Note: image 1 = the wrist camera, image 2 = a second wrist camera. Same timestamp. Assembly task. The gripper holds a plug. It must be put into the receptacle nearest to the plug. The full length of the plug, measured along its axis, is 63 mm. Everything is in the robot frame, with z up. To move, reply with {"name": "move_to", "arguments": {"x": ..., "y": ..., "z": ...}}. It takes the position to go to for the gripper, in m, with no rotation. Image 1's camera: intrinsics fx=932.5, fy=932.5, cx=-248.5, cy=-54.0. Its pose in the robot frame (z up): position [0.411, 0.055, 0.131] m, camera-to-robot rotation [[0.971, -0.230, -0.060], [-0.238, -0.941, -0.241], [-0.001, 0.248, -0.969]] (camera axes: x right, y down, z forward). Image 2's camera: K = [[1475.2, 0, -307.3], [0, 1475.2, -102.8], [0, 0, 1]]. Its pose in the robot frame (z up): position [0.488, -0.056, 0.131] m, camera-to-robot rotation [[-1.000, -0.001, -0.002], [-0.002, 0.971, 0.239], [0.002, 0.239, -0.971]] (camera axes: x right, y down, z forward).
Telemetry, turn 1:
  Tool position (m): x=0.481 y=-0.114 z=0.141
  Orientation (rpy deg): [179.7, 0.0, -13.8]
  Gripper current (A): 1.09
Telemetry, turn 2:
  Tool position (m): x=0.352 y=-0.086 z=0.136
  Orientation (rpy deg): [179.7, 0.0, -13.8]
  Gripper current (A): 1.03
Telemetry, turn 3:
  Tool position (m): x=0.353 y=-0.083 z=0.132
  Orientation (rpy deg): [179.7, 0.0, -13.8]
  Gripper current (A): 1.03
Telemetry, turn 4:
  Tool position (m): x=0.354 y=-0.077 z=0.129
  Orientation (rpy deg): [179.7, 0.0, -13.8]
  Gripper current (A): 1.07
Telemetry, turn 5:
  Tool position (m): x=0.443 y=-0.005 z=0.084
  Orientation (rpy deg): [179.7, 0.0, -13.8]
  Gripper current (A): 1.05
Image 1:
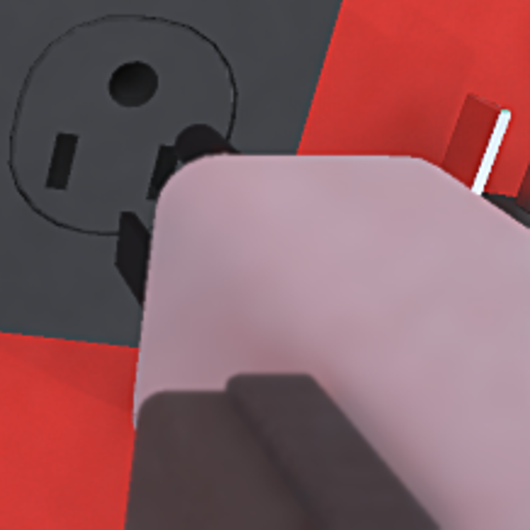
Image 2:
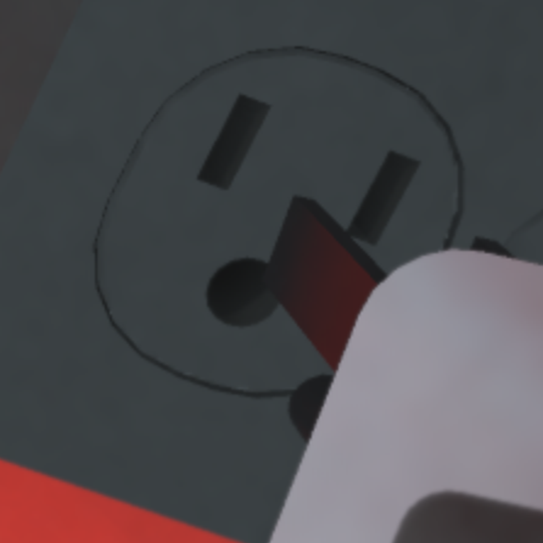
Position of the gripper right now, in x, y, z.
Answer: x=0.443 y=-0.005 z=0.084

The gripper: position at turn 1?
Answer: x=0.481 y=-0.114 z=0.141

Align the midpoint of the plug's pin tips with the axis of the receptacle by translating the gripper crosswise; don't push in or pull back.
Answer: {"name": "move_to", "arguments": {"x": 0.442, "y": -0.005, "z": 0.084}}

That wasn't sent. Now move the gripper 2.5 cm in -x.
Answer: {"name": "move_to", "arguments": {"x": 0.418, "y": -0.005, "z": 0.084}}
